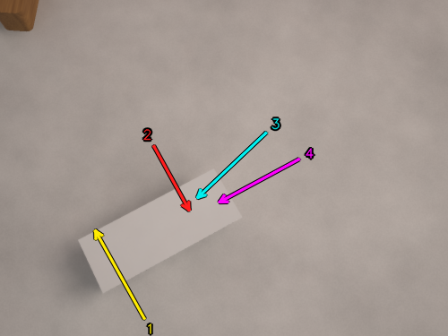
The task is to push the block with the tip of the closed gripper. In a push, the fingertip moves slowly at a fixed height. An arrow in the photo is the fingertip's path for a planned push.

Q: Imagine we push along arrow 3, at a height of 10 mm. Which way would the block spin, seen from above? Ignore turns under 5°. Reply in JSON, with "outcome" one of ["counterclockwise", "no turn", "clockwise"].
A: {"outcome": "no turn"}
